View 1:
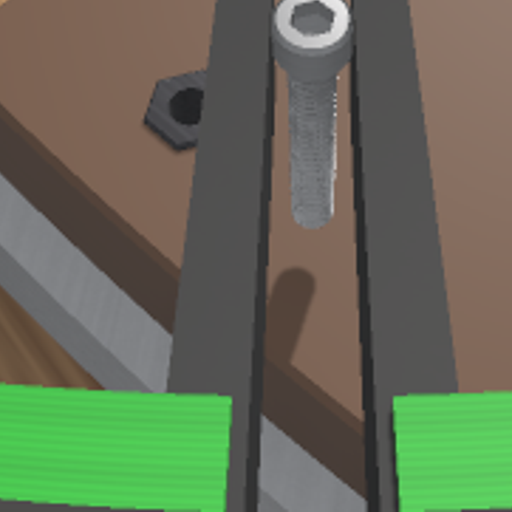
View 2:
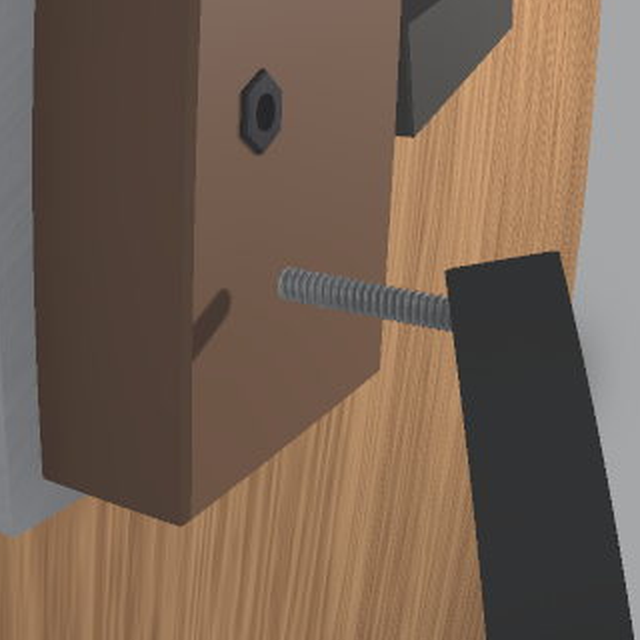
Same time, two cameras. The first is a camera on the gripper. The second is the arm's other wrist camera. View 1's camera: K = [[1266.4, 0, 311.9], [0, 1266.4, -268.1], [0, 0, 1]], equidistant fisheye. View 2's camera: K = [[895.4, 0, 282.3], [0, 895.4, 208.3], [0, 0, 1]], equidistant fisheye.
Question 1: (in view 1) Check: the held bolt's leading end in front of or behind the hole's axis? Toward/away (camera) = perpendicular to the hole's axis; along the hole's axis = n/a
in front
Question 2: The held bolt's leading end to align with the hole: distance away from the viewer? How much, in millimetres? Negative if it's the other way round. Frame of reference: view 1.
20.4
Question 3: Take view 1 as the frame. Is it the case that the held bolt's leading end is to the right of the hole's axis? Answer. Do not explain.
yes
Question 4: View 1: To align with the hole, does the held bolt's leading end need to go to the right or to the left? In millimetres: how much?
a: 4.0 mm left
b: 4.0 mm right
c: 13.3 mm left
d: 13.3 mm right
c
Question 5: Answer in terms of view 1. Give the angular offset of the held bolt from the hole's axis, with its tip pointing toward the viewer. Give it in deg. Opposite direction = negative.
-1
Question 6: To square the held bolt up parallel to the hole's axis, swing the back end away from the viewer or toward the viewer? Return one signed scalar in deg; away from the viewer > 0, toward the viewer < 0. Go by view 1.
1
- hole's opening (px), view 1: [190, 106]
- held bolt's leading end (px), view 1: [312, 211]
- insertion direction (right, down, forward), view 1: [0.02, 0.76, 0.65]
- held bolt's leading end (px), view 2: [284, 282]
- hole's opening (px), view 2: [265, 112]
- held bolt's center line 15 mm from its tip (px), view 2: [381, 301]
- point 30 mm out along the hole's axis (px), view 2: [465, 128]
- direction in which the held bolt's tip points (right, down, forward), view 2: [-0.89, -0.14, 0.43]
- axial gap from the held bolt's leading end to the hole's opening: 5.5 mm
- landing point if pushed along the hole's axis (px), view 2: [250, 277]
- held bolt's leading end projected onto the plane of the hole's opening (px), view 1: [313, 232]
